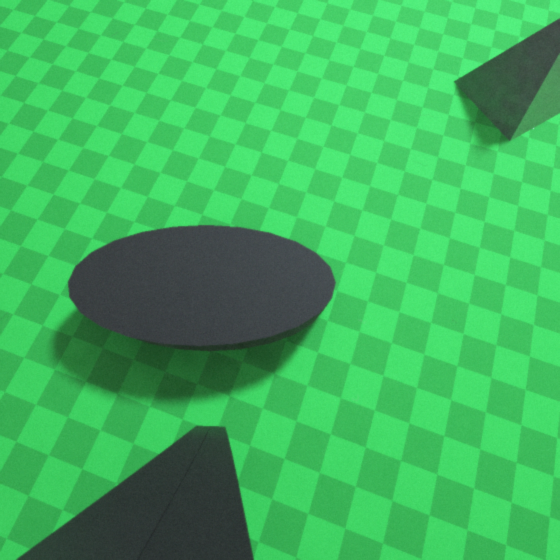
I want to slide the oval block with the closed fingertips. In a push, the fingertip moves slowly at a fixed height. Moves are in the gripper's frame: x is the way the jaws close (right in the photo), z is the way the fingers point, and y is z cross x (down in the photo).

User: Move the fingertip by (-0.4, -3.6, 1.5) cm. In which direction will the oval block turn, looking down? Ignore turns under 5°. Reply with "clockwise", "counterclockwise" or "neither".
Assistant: neither
